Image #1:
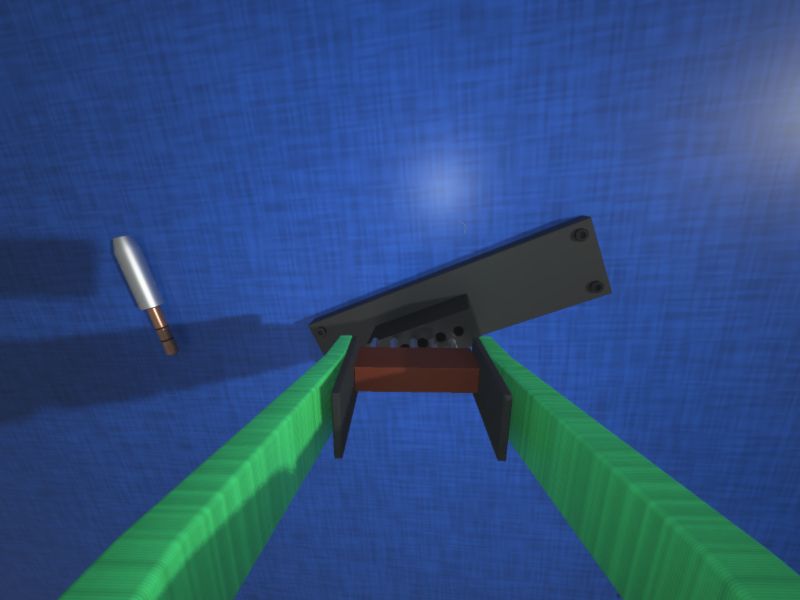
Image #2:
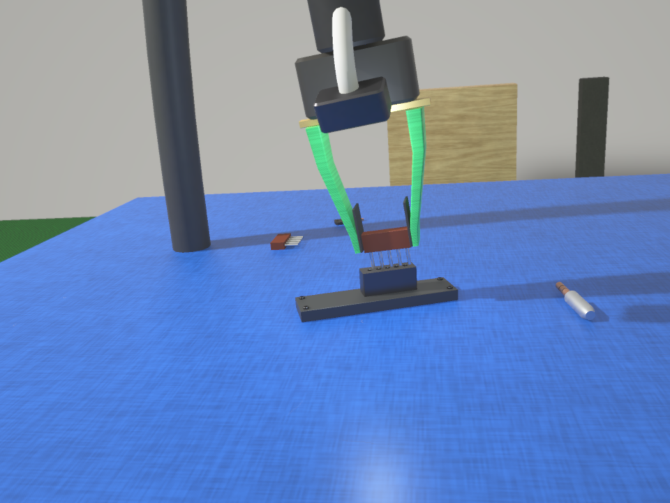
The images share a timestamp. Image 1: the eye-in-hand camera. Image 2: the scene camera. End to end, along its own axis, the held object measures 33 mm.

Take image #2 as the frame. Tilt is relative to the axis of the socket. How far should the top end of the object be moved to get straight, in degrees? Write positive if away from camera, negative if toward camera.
+2°
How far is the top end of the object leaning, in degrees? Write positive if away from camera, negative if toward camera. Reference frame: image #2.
-2°
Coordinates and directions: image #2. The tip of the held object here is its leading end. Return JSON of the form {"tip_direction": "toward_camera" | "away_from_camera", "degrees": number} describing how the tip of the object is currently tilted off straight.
{"tip_direction": "away_from_camera", "degrees": 2}
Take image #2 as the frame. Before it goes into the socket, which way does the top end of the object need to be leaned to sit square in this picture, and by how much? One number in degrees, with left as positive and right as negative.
-7°
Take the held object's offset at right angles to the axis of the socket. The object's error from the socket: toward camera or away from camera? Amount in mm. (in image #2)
Toward camera, 2.4 mm.
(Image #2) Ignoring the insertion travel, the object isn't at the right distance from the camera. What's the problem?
It's too close to the camera.
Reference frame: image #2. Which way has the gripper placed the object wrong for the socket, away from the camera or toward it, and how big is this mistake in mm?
Toward the camera, 2.4 mm.
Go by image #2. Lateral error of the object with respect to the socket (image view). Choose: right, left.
Right
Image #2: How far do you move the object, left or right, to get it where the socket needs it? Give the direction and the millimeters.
3.6 mm left
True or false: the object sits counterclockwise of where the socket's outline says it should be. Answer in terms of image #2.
False.
